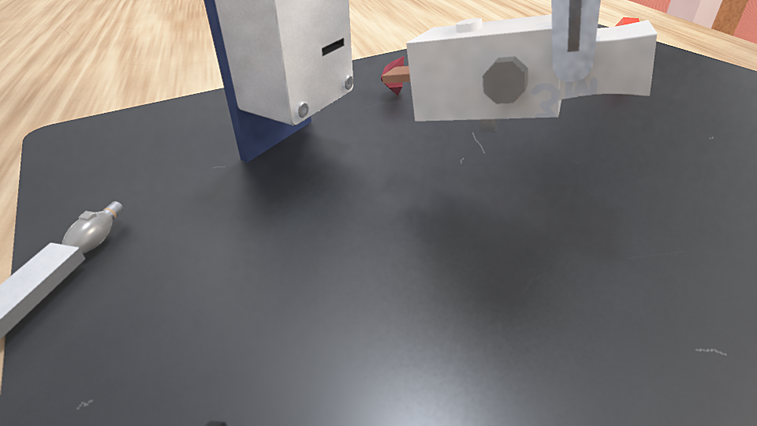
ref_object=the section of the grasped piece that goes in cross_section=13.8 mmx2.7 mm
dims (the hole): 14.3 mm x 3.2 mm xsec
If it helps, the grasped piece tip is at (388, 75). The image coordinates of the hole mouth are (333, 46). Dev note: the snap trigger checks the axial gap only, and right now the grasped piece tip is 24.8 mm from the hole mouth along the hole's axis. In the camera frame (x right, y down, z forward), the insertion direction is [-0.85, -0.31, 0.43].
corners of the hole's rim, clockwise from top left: (321, 48), (343, 37), (344, 45), (322, 56)
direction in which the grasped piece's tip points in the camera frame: [-0.92, -0.05, 0.39]
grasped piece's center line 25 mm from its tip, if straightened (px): (451, 88)
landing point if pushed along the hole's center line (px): (334, 63)
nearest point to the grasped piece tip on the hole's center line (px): (389, 57)
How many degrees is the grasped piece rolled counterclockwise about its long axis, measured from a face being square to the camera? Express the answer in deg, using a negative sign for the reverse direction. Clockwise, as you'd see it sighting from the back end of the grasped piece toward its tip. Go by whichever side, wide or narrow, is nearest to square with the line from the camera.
12
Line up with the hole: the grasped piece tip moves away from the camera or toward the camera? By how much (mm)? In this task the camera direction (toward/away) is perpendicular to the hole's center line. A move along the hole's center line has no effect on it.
2.4 mm toward
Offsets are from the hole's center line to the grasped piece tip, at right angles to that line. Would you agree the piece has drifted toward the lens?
No
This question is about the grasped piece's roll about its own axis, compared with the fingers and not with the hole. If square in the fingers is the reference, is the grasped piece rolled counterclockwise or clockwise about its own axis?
counterclockwise
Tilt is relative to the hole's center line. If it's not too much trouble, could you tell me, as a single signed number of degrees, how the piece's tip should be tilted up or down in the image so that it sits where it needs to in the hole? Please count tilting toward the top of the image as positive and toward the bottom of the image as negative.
+14°
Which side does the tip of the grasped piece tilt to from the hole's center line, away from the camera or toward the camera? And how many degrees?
6° toward
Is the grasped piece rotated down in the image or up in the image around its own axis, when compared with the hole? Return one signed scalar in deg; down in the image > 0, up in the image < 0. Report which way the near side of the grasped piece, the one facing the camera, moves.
-6
